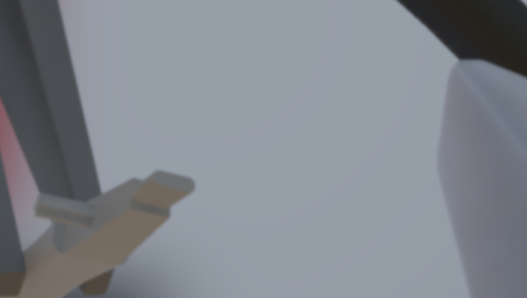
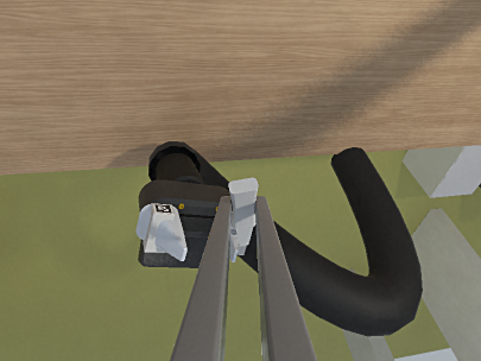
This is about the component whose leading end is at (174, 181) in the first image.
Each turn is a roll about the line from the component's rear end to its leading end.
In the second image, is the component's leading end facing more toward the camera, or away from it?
away
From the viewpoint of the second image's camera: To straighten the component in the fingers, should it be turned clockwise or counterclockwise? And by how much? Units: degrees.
clockwise, 11°
